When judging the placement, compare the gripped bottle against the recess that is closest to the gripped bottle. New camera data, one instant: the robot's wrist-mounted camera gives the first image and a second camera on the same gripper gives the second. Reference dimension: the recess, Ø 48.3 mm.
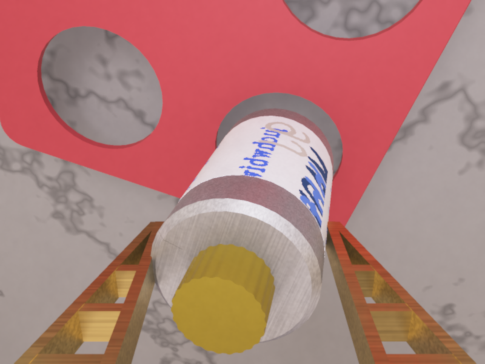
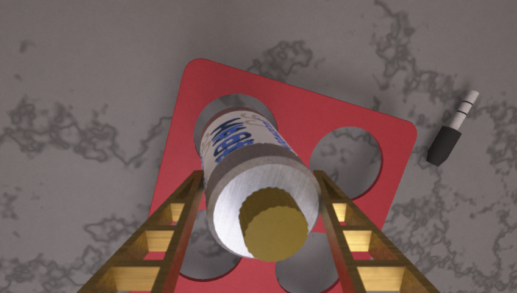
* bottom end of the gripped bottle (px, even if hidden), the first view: [276, 161]
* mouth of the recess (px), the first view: [277, 152]
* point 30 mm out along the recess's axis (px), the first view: [268, 198]
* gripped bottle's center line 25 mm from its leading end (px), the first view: [265, 191]
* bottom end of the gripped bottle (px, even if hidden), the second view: [237, 142]
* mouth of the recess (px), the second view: [236, 136]
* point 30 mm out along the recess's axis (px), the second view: [242, 148]
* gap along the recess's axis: 8.7 mm
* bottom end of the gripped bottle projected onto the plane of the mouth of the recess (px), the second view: [236, 139]
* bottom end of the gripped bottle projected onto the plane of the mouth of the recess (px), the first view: [279, 149]

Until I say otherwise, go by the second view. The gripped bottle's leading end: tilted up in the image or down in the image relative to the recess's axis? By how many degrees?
8° up

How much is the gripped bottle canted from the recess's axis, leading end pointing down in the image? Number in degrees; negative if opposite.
-8

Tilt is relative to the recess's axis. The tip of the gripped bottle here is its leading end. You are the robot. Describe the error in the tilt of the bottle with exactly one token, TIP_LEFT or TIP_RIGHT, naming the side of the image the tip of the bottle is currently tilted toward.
TIP_LEFT

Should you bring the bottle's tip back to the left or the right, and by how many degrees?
The right, 3°

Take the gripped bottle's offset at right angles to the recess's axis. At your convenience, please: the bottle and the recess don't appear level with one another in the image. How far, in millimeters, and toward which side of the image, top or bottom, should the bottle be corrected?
Toward the top, 1.4 mm

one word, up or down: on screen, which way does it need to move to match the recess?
up

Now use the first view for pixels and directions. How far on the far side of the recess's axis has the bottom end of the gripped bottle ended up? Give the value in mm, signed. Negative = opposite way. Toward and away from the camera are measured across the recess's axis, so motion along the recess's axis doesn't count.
-1.4

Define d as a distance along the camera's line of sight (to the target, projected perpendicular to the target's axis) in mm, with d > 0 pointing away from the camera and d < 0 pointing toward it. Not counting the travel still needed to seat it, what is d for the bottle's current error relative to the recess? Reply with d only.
-1.4
